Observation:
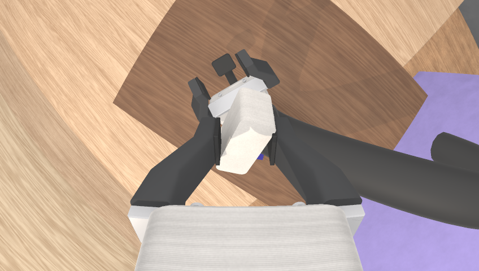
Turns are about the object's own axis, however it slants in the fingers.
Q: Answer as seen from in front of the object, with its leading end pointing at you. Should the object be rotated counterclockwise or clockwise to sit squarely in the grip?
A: Clockwise
